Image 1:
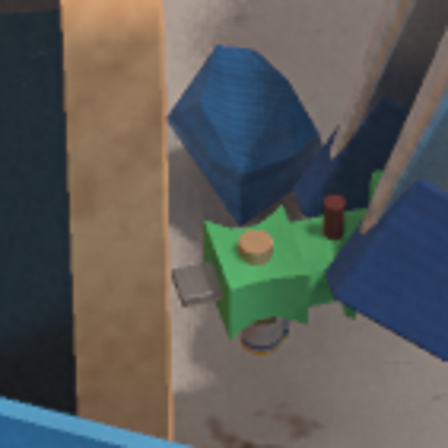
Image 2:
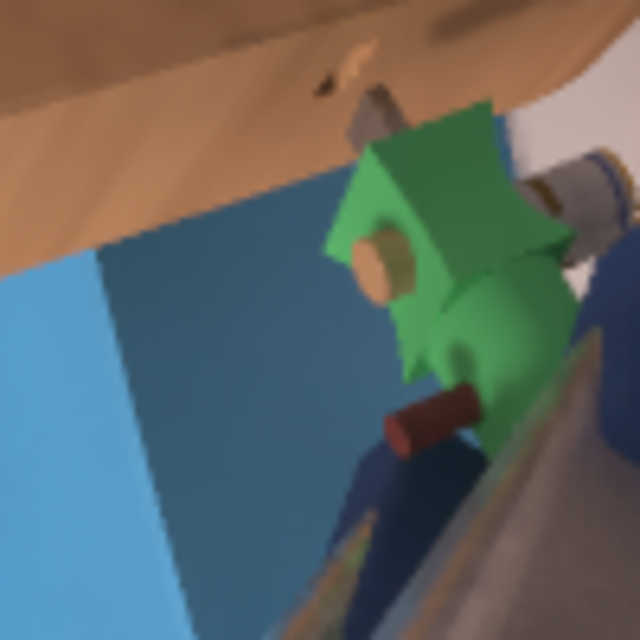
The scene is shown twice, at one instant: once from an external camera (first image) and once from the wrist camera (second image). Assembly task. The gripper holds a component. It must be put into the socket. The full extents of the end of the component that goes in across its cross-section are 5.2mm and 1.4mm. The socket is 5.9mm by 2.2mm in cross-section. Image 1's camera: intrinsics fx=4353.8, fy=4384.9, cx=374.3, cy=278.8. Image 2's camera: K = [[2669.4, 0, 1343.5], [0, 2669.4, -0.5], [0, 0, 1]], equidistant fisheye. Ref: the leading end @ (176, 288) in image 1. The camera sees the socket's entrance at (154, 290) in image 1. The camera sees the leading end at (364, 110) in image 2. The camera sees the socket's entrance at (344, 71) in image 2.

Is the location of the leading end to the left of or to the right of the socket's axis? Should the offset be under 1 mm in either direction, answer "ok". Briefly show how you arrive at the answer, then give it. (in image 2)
Leading end at (364, 110), socket at (344, 71)
Gap along the axis ≈ 2.6 mm
Pushed straight in, it lands at (344, 71)
Its miss has a component of 0.2 px to the right
Scale that way ≈ 17.37 px/mm
Offset = 0.2 / 17.37 = 0.0 mm
Final answer: ok

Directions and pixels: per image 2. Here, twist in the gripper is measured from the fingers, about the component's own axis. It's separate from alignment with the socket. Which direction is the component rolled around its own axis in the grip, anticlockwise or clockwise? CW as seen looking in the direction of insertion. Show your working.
Across its leading end, its midline runs from (354, 114) to (375, 106)
Square in the fingers, that would run from (355, 111) to (373, 108)
So it's rolled about 20° anticlockwise
Final answer: Anticlockwise

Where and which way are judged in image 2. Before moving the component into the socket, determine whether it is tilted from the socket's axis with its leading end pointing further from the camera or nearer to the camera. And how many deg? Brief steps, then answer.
Leading end at (364, 110)
10 mm back along its center line: (452, 251)
If it were straight, that would be at (445, 263)
The difference has a component of 4.7 px nearer to the camera
At about 3.99 px/mm, that's 4.7 / 3.99 = 1.2 mm
Its tail end leans asin(1.2 / 10) = 7° that way, so its leading end points further from the camera
Final answer: Further, 7°

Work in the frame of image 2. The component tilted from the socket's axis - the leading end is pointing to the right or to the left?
Left

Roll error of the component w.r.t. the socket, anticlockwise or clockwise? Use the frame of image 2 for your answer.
Anticlockwise

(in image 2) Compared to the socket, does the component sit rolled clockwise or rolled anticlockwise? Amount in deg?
Anticlockwise, 6°

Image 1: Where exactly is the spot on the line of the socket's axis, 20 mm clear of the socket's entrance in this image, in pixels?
(328, 274)

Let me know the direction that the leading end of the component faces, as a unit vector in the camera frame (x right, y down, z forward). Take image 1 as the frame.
[-0.96, 0.18, -0.23]

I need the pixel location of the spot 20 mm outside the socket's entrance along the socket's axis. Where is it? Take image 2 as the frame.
(508, 379)

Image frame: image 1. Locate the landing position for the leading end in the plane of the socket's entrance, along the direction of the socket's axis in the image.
(154, 290)

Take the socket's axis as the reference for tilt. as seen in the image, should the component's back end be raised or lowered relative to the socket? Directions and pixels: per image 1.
it should be lowered.
